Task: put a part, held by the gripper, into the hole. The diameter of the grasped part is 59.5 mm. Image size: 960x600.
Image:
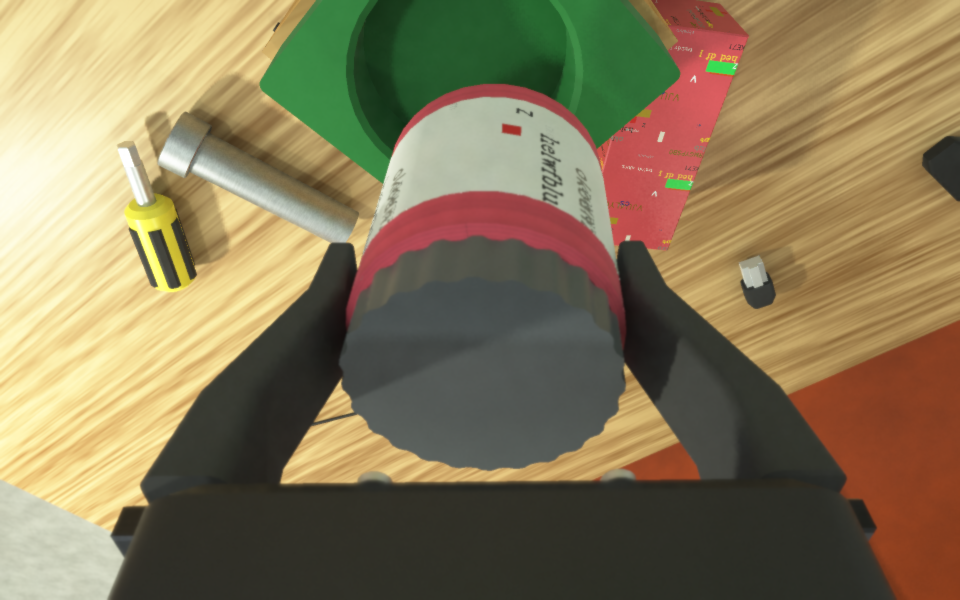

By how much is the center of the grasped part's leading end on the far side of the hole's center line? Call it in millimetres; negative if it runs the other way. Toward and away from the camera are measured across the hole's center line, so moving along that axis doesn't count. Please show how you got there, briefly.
Leading end at (495, 181), hole at (464, 83)
Gap along the axis ≈ 29.0 mm
Pushed straight in, it lands at (492, 134)
Its miss has a component of 52.1 px away from the camera
Scale that way ≈ 3.06 px/mm
Offset = 52.1 / 3.06 = 17.0 mm
=> +17.0
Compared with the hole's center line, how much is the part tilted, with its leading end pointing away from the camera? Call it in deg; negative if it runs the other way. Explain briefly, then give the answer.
Leading end at (495, 181)
50 mm back along its center line: (487, 296)
If it were straight, that would be at (501, 293)
The difference has a component of 3.3 px away from the camera
At about 3.37 px/mm, that's 3.3 / 3.37 = 1.0 mm
Its back end leans asin(1.0 / 50) = 1° that way, so its leading end points towards the camera
=> -1
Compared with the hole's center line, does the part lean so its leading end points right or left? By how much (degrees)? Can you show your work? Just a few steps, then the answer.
Leading end at (495, 181)
50 mm back along its center line: (487, 296)
If it were straight, that would be at (501, 293)
The difference has a component of 14.1 px left
At about 4.38 px/mm, that's 14.1 / 4.38 = 3.2 mm
Its back end leans asin(3.2 / 50) = 4° that way, so its leading end points right
=> Right, 4 degrees
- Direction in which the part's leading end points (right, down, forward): [0.05, -0.66, 0.75]
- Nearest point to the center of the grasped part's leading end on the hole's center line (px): (464, 126)
